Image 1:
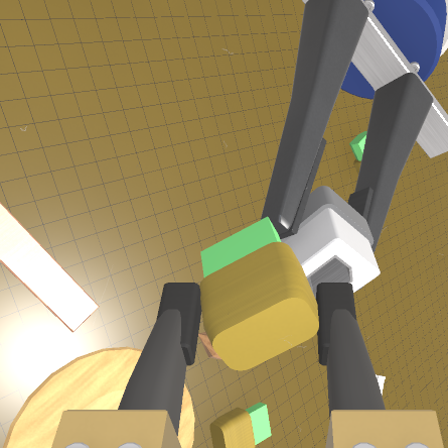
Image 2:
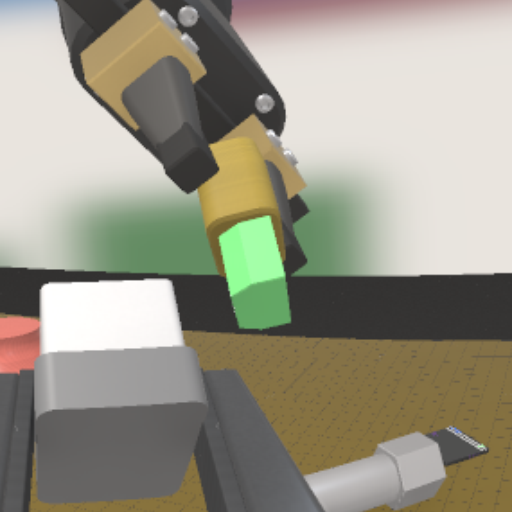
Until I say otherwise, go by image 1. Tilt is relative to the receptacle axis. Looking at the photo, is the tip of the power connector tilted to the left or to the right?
To the left.

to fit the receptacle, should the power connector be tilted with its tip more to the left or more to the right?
right

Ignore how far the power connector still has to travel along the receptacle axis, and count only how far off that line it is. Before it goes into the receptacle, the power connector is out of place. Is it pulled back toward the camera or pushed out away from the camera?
Pulled back

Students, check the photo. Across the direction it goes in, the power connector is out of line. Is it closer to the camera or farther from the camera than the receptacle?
Closer

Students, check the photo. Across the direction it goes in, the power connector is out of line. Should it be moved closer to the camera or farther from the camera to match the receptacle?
Farther

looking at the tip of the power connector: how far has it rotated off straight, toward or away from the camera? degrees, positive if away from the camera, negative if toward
+5.9°

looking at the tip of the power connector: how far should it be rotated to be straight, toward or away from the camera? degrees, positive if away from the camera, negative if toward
-5.9°

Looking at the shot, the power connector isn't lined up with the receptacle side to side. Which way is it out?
Left

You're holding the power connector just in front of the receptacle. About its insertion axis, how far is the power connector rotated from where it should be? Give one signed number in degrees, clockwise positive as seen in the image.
+20.0°

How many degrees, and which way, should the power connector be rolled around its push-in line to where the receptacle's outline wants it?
20.0° counterclockwise.

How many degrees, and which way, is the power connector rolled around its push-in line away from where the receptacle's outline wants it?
20.0° clockwise.
